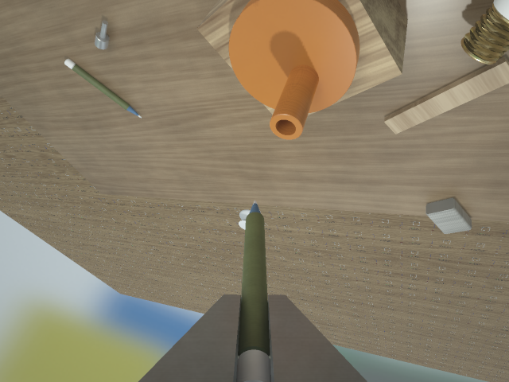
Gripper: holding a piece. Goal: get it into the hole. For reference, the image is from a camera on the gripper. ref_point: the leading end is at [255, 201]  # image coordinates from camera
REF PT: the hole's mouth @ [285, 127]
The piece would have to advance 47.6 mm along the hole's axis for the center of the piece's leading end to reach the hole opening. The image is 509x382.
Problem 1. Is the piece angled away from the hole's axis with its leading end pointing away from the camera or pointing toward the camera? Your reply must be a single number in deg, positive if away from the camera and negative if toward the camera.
34
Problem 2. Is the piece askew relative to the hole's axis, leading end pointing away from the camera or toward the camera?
away
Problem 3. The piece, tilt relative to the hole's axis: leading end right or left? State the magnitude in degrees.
9° left
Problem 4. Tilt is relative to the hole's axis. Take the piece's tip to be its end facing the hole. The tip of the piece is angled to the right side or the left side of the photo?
It is angled to the left side.
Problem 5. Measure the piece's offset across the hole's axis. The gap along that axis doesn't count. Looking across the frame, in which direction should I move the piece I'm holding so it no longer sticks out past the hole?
To the right.
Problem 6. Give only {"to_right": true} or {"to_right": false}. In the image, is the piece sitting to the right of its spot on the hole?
{"to_right": false}
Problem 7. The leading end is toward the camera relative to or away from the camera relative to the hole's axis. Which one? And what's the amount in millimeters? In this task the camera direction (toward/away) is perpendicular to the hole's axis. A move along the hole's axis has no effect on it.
2.9 mm away
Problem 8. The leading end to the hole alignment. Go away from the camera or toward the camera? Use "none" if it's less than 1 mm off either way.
toward
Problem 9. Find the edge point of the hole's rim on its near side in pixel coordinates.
[288, 120]
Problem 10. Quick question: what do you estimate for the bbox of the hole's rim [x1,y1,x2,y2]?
[275, 119, 295, 135]
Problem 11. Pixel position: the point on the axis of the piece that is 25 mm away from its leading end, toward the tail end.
[254, 228]
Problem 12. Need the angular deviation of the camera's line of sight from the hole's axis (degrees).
45
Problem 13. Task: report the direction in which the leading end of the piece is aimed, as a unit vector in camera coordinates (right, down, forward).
[0.00, -0.40, 0.91]
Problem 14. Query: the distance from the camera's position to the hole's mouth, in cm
18.4 cm
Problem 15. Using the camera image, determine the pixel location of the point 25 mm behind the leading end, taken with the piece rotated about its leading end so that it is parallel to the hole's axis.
[237, 248]
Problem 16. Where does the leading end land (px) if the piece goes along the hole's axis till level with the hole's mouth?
[281, 130]
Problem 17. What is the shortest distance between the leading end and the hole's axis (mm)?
3.2
